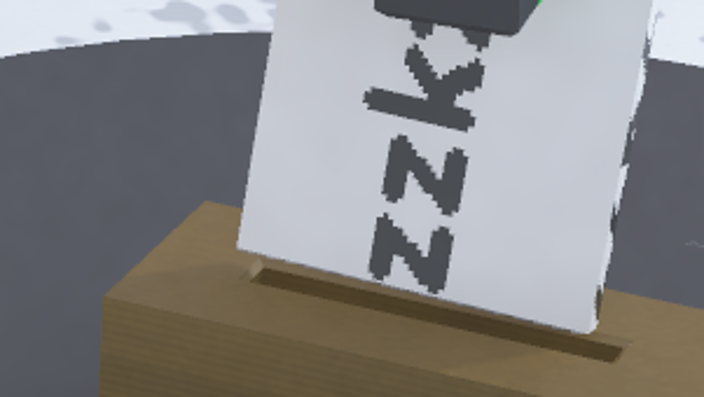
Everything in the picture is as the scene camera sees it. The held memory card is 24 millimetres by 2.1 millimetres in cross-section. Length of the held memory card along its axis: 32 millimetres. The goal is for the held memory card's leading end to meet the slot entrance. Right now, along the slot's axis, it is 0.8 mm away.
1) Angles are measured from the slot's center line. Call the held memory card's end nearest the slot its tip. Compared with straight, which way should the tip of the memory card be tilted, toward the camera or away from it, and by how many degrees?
Away from the camera, 10°

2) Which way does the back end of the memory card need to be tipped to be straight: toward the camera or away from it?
The back end needs to be tipped toward the camera.

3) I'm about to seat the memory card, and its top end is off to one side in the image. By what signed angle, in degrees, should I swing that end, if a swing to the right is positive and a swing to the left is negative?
-5°

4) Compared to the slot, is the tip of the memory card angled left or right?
Left.

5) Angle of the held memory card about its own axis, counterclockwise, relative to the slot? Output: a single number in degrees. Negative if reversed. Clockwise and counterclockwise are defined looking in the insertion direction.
2

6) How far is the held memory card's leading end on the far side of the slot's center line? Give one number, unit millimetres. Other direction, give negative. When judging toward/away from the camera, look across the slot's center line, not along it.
1.0

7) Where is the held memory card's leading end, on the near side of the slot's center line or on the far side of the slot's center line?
far side

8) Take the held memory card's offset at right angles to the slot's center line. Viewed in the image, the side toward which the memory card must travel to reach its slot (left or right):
Right

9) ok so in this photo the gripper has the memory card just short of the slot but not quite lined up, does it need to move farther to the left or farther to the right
farther to the right
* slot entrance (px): [434, 309]
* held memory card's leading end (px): [414, 290]
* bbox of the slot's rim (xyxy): [246, 260, 624, 359]
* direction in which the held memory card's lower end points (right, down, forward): [-0.16, 0.94, 0.31]
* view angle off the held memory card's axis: 75°
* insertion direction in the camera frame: [-0.07, 0.88, 0.47]
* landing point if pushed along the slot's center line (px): [413, 300]
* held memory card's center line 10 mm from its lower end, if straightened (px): [426, 148]
